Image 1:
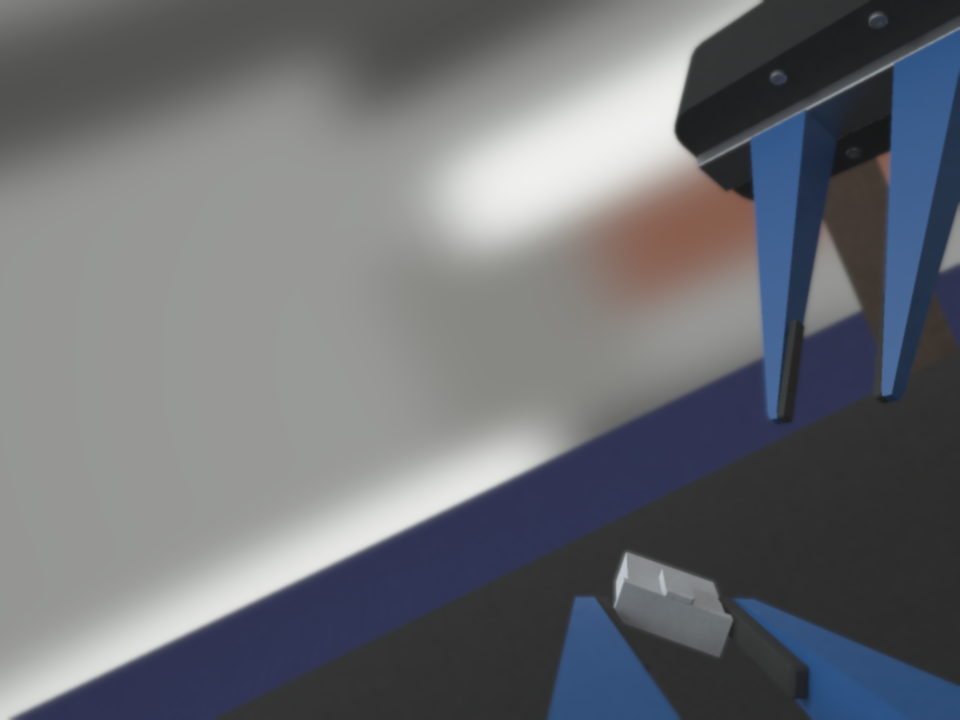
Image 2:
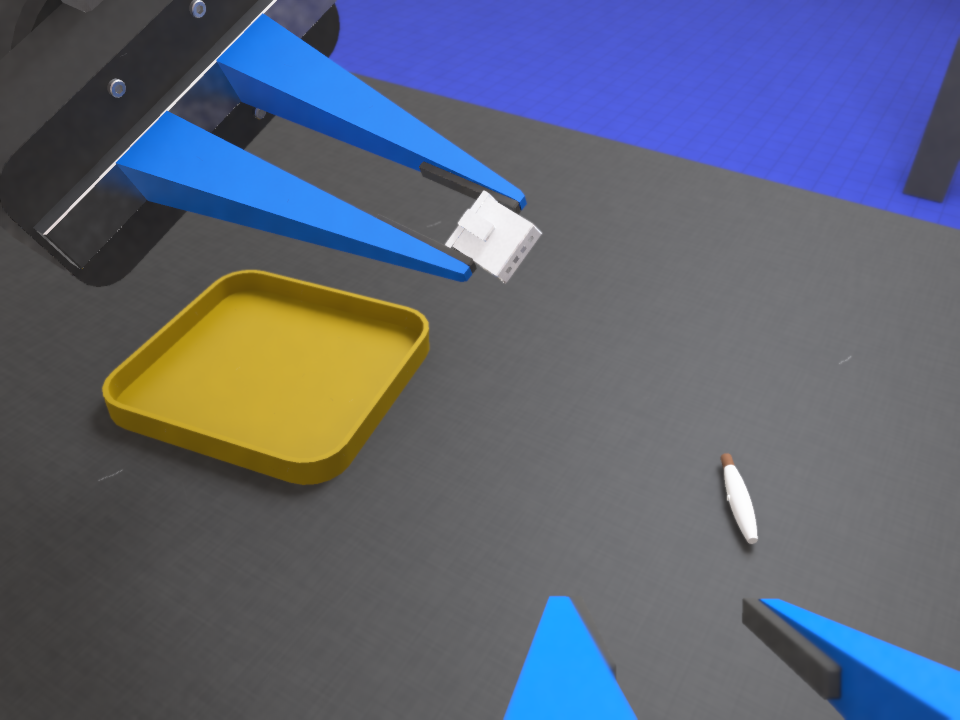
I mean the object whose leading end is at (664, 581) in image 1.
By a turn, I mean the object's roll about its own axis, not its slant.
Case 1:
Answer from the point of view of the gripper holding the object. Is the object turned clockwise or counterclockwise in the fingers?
clockwise

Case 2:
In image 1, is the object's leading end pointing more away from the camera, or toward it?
away

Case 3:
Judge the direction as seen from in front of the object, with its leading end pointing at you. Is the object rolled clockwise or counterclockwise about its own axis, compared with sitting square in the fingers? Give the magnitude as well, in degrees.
counterclockwise, 17°

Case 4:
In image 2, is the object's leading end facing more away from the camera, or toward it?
toward
